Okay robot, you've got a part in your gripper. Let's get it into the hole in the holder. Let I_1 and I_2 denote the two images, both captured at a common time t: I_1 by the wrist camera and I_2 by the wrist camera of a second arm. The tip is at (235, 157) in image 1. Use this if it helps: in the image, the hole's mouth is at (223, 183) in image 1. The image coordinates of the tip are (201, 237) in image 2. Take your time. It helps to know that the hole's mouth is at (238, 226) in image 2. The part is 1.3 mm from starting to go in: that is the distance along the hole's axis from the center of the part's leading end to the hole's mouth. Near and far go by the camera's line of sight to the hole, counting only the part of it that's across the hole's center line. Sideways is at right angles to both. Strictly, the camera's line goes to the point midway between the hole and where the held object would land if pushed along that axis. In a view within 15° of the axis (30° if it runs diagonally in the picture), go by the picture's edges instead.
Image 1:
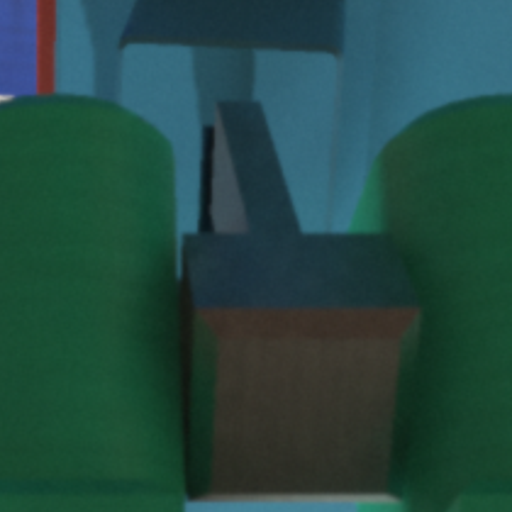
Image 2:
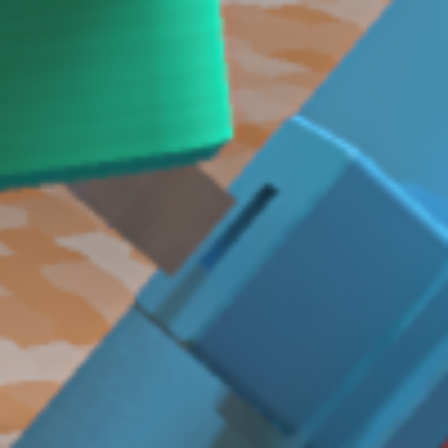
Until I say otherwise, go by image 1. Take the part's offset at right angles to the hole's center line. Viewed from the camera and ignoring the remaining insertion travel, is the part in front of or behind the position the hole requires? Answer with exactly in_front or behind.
in_front
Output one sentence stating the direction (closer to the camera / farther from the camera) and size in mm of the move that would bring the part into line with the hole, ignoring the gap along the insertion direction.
Move it 2.3 mm farther from the camera.
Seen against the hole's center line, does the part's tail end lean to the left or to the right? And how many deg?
right, 9°
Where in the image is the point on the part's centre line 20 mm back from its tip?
(273, 302)
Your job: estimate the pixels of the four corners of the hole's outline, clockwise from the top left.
(201, 124), (249, 127), (243, 240), (197, 237)
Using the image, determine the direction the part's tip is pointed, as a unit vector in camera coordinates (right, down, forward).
[0.00, -0.44, 0.90]
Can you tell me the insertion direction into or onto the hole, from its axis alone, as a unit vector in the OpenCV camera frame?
[0.16, -0.43, 0.89]
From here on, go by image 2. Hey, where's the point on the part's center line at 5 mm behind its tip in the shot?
(148, 191)
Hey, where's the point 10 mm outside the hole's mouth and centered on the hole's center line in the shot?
(137, 138)
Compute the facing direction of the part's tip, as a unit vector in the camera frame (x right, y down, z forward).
[0.76, 0.63, 0.19]
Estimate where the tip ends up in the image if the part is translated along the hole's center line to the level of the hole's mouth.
(214, 248)
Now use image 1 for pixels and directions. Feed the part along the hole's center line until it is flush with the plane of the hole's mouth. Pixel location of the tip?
(236, 149)
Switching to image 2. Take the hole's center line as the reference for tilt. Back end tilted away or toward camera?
away
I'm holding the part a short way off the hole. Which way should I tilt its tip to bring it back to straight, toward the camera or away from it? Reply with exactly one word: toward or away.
away
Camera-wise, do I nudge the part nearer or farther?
nearer
